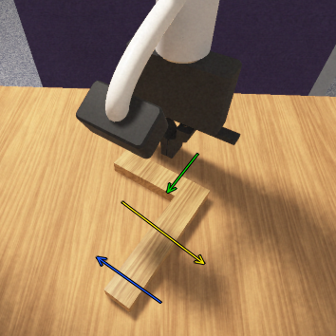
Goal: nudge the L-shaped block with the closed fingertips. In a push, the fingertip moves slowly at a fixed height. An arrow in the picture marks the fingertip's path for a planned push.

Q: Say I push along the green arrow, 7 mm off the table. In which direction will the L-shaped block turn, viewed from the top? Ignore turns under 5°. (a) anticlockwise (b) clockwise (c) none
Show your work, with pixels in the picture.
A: The push goes from [197, 154] to [167, 192].
In the picture, it goes mostly down.
The center of mass is at [157, 212].
The push's line passes through the center of mass.
Pushing down, through the center of mass, slides it with almost no turn.
Answer: c
